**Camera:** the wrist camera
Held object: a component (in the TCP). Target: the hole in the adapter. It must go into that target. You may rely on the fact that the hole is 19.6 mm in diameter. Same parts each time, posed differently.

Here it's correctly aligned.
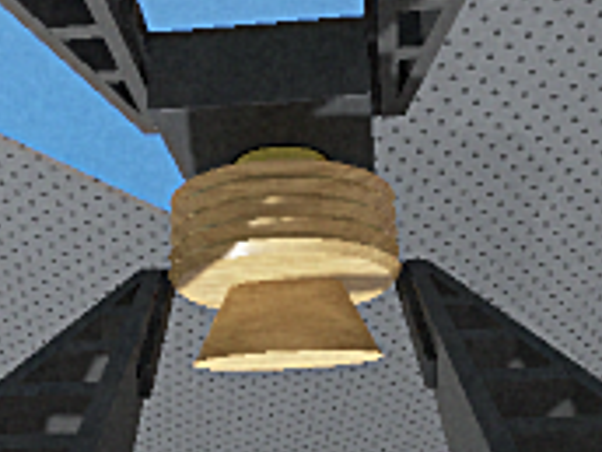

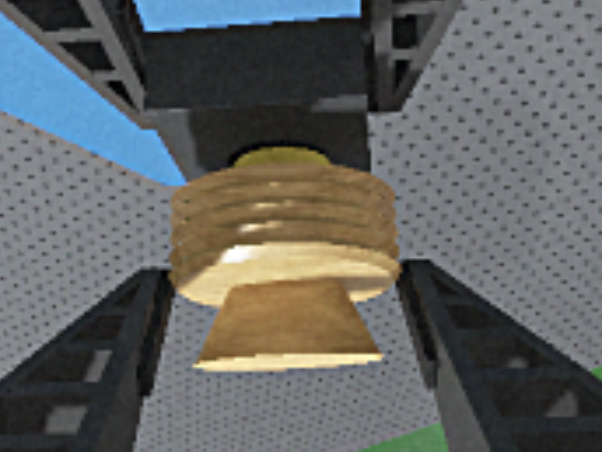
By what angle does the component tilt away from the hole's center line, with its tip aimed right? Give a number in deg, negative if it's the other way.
-0.1

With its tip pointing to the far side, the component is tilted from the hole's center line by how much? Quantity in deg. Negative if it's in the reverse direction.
0.5

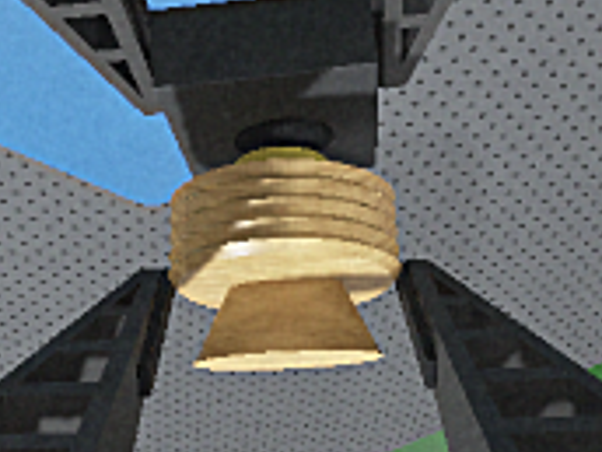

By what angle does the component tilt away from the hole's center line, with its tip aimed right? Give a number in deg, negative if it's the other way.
3.1

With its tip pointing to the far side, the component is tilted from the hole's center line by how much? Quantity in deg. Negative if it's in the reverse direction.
0.5

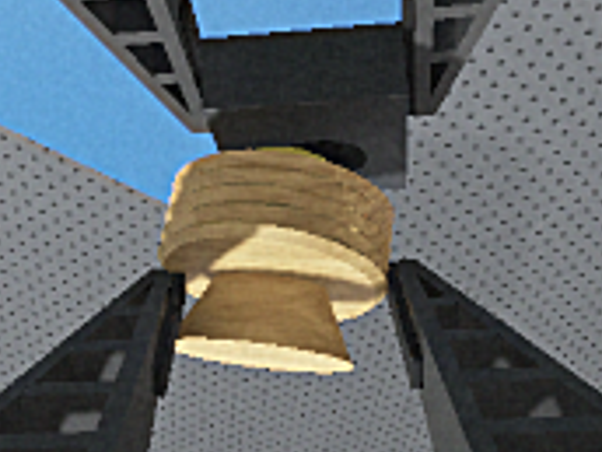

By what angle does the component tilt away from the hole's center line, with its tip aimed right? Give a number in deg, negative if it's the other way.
10.1

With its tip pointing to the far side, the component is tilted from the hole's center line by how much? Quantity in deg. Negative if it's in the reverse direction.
4.9
